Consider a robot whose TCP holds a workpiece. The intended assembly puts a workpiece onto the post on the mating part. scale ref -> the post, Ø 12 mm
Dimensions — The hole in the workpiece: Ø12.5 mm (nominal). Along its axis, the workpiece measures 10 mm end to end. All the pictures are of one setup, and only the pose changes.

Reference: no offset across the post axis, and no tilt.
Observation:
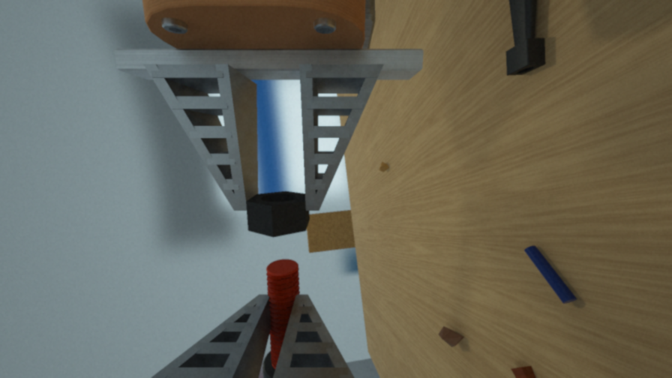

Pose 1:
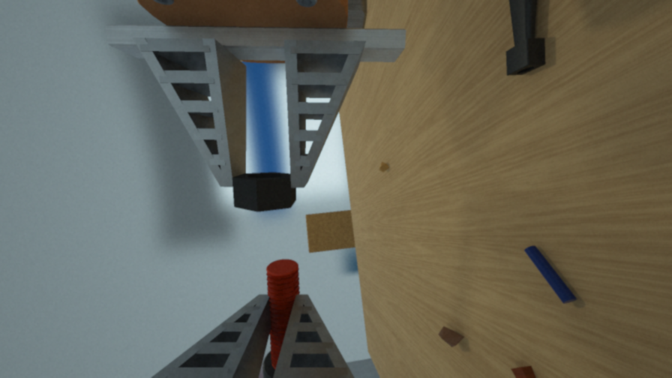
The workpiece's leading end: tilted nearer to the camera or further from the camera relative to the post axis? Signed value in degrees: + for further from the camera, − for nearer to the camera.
-1

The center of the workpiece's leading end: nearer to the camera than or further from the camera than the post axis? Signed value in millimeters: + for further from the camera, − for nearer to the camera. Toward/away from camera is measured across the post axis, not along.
3.9

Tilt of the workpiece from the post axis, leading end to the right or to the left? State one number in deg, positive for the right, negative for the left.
-1

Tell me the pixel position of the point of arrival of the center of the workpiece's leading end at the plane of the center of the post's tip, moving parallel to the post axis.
[270, 262]

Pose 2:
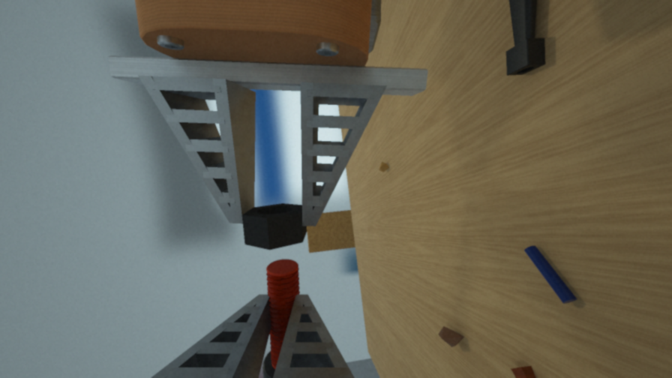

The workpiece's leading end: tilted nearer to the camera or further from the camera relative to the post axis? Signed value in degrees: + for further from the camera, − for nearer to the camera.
-3

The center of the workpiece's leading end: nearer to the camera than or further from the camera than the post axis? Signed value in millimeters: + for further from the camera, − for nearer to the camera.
-1.2

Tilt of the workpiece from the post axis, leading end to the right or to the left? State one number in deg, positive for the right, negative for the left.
2

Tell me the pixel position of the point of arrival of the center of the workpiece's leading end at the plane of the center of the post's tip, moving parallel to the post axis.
[279, 267]

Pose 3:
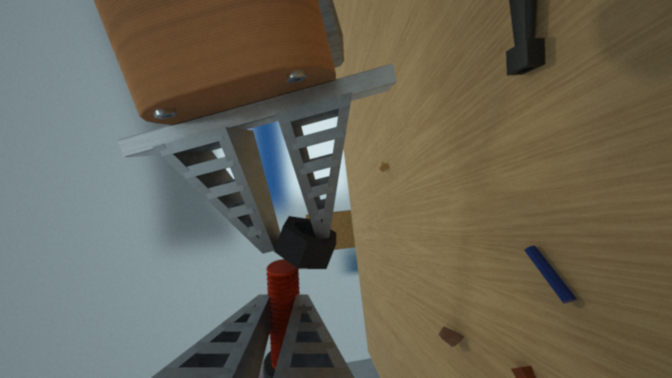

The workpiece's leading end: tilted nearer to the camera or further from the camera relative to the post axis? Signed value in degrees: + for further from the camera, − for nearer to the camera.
4

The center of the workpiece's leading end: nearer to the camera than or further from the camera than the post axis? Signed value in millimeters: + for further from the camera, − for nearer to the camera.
0.6

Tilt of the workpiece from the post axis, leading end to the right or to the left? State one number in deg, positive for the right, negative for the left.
-20

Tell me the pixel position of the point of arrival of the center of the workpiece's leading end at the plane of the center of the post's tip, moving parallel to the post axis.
[302, 263]

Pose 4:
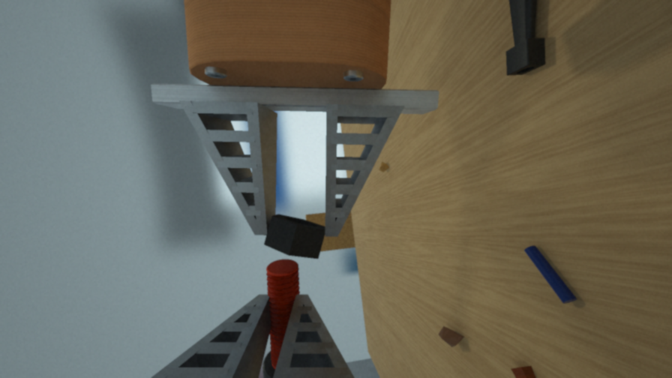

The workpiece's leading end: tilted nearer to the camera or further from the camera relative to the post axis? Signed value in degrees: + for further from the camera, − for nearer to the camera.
-11

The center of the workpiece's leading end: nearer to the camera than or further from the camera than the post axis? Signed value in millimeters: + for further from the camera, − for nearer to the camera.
0.0

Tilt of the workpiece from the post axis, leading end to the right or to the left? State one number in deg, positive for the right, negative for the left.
-18

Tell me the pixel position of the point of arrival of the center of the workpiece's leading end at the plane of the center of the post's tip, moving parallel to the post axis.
[293, 264]

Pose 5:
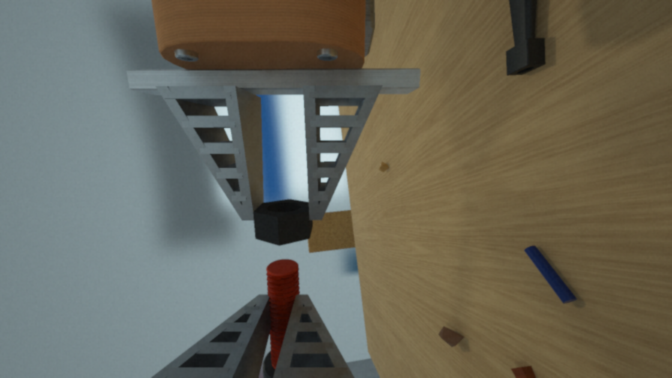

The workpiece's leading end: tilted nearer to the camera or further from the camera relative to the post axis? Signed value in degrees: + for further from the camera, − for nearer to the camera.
2

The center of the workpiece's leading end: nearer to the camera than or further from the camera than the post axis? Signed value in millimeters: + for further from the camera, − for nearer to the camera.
4.3

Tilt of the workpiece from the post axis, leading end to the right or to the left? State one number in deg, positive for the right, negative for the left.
1

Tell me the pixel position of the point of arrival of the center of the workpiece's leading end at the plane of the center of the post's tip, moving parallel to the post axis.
[286, 260]

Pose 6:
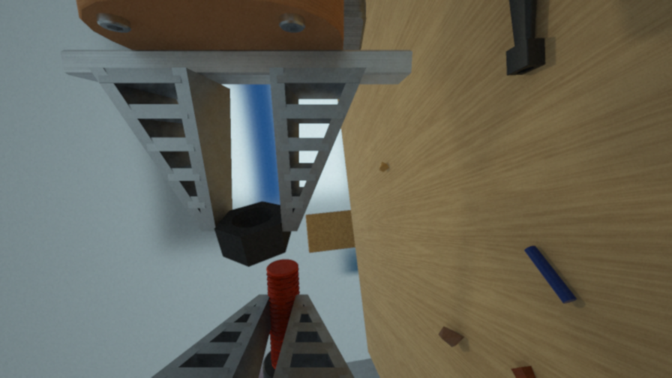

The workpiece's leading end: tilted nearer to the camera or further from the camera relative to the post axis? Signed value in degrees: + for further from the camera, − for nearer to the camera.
10

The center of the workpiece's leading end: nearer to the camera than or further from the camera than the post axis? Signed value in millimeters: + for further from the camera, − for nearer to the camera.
-6.5

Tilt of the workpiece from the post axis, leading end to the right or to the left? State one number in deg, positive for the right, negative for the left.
7

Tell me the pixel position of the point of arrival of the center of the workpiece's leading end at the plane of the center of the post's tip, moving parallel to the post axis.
[261, 278]

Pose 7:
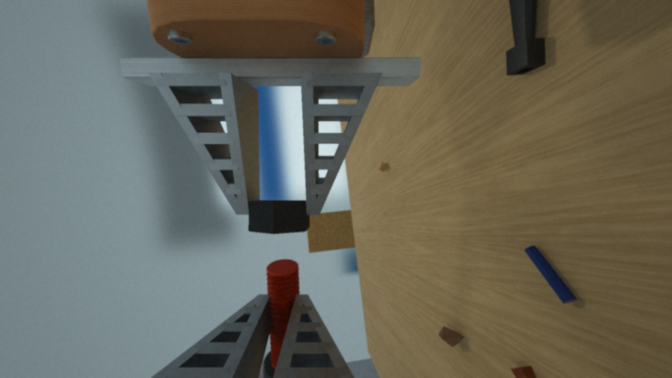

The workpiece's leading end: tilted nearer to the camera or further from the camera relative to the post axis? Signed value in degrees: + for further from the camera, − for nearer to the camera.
-12

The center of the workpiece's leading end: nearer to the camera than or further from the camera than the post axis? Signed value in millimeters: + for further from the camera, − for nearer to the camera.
0.0

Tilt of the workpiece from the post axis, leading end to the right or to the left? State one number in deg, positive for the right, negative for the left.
-3

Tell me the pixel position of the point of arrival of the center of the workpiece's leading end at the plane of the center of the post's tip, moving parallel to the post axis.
[282, 266]
